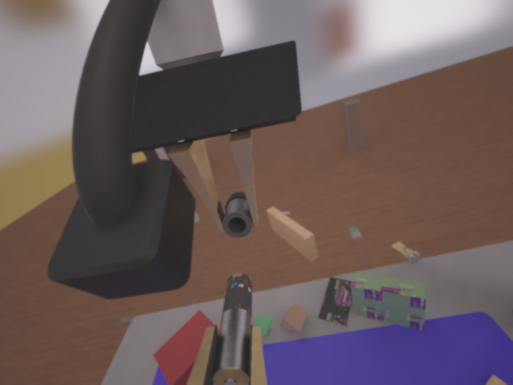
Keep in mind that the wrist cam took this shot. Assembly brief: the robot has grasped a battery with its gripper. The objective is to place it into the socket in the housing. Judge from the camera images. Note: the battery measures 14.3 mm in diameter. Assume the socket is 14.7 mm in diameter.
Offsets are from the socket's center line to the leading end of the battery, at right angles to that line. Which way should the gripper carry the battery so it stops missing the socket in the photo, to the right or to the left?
It should carry it to the left.

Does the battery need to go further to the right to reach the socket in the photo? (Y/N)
N
